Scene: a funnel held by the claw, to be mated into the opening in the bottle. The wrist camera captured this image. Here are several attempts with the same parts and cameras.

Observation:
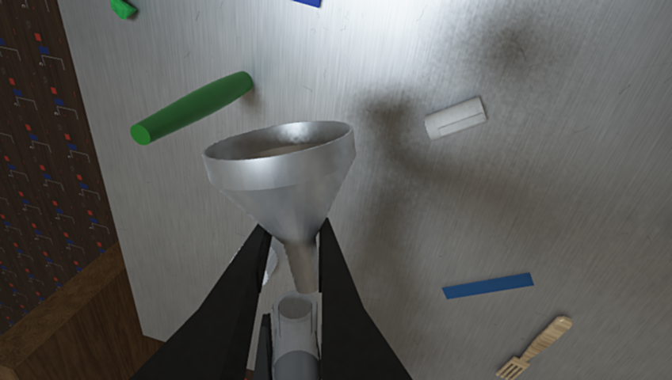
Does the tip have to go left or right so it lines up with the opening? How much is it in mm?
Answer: left, 6.1 mm
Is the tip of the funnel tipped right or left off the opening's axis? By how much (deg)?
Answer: right, 9 degrees
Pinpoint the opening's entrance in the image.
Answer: (295, 305)
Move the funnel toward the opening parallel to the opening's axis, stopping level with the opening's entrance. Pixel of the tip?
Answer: (308, 306)
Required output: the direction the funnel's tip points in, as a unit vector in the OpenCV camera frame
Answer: [0.14, 0.92, 0.35]

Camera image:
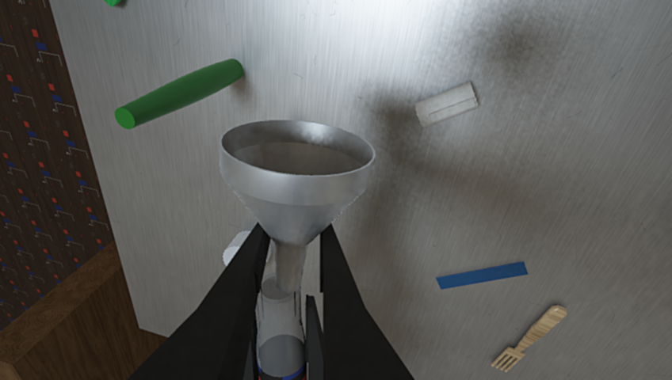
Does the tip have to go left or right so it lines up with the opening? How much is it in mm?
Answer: left, 4.6 mm
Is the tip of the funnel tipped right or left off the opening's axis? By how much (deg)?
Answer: left, 5 degrees
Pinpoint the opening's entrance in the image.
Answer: (278, 287)
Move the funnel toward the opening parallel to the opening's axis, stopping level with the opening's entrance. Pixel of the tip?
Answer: (288, 286)
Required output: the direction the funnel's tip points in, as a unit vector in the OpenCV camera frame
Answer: [-0.12, 0.88, 0.45]

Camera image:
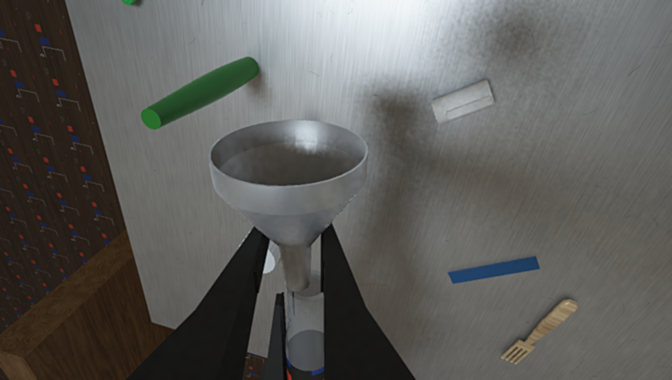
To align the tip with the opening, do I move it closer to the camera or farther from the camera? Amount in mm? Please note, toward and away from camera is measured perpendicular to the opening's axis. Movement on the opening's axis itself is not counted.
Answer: farther, 1.3 mm
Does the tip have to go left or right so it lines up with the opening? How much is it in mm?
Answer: right, 5.0 mm
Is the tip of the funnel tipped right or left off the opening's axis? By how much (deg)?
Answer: right, 1 degree
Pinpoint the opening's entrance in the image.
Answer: (308, 284)
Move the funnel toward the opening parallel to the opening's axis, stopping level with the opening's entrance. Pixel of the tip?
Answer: (297, 287)
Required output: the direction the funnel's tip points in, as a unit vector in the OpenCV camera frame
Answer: [-0.01, 0.85, 0.52]

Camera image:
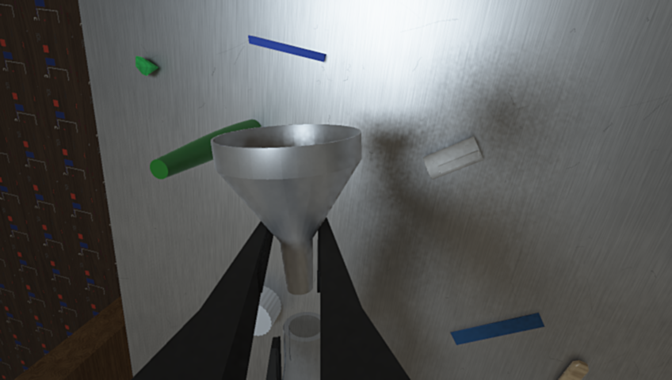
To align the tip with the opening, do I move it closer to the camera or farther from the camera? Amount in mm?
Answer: farther, 1.1 mm
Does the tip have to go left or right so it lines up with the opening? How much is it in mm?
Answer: right, 2.4 mm
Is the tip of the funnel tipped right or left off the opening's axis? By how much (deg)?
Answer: right, 4 degrees
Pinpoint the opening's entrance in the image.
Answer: (305, 325)
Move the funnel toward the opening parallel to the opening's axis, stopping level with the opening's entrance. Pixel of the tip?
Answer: (300, 327)
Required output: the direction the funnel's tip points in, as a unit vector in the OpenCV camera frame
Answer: [0.04, 0.95, 0.30]

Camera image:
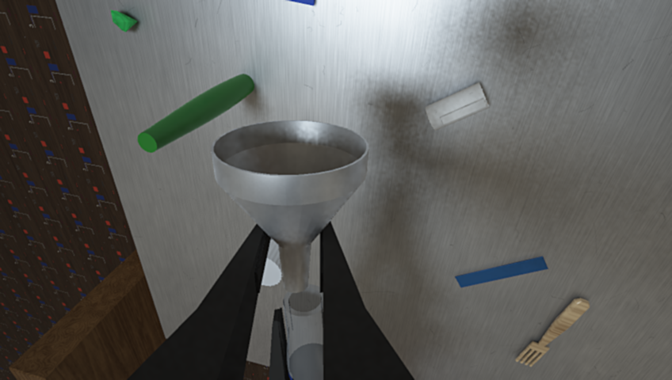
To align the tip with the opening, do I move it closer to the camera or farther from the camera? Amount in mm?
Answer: farther, 0.6 mm
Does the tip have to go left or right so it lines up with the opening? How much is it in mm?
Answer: right, 3.4 mm
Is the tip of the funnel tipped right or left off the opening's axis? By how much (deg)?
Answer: left, 4 degrees
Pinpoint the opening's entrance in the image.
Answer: (305, 299)
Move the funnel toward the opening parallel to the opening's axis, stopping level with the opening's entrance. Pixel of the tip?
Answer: (297, 301)
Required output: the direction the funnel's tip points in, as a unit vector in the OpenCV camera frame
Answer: [-0.03, 0.88, 0.47]

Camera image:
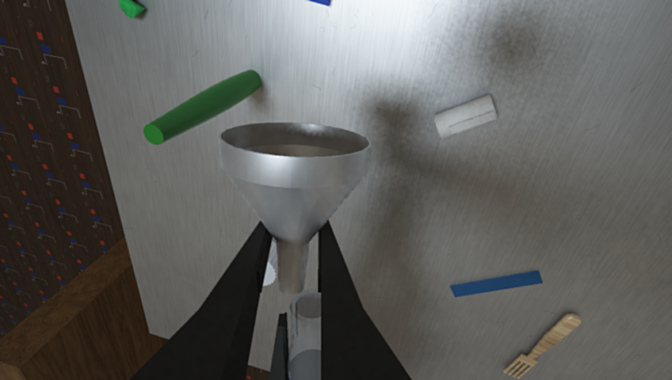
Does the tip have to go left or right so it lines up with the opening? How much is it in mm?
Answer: right, 9.2 mm
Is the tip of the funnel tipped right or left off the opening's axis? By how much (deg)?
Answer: left, 3 degrees
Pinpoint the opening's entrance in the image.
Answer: (312, 305)
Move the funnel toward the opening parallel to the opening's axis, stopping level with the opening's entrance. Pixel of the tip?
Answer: (292, 305)
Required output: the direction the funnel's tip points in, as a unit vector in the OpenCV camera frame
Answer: [-0.07, 0.93, 0.36]

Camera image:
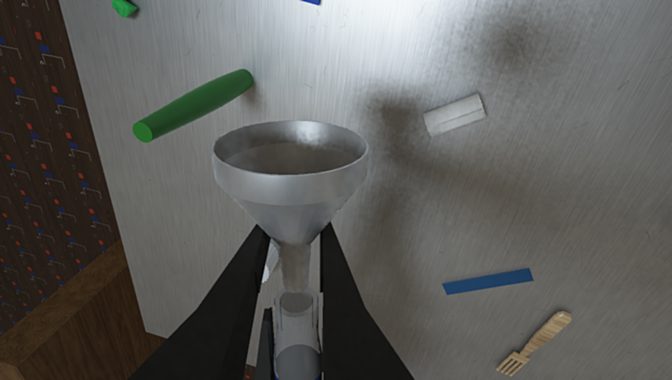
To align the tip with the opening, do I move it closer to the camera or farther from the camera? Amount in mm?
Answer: 0.0 mm
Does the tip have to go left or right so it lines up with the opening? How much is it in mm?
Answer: 0.0 mm
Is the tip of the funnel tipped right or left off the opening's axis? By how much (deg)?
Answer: 0 degrees
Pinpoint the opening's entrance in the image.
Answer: (296, 300)
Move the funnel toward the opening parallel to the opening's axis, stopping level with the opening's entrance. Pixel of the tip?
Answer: (296, 300)
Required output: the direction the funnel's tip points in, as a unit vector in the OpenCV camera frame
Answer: [-0.03, 0.88, 0.47]

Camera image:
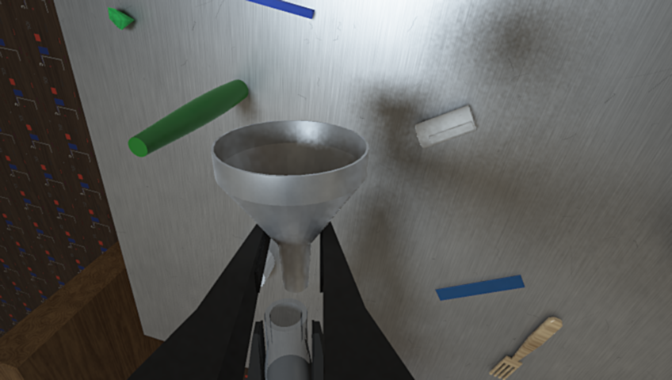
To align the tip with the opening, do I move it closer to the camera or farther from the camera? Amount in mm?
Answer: farther, 1.4 mm
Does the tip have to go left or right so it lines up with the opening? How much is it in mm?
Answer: left, 5.1 mm
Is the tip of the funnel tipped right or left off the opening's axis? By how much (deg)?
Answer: 0 degrees
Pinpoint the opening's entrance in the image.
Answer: (285, 314)
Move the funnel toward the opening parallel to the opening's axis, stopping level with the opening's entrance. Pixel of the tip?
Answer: (296, 315)
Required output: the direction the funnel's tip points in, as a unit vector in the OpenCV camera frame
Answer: [-0.03, 0.88, 0.47]
